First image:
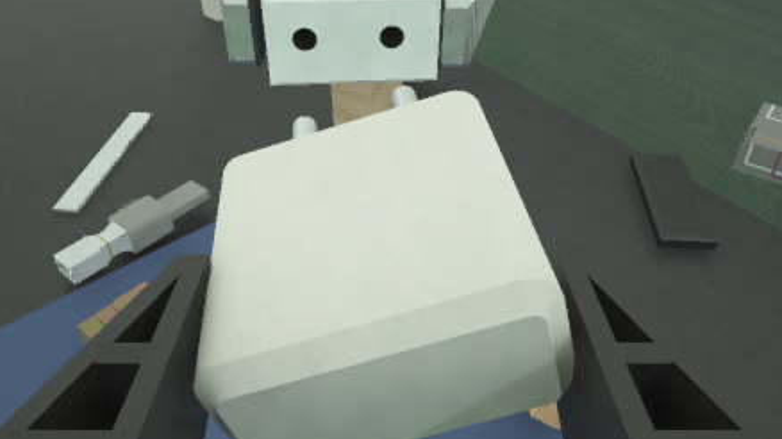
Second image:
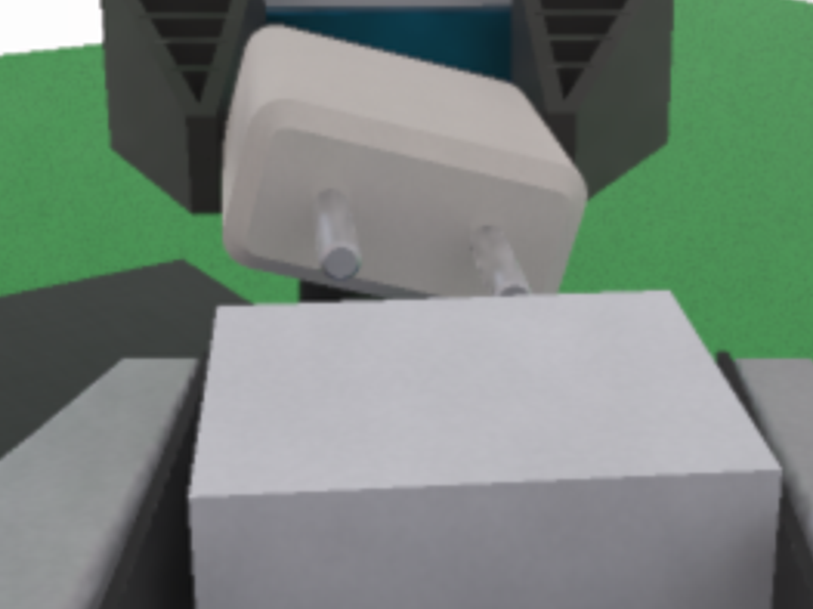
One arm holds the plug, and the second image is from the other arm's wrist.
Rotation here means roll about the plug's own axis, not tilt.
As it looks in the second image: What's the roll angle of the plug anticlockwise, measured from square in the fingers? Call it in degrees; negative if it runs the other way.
-16
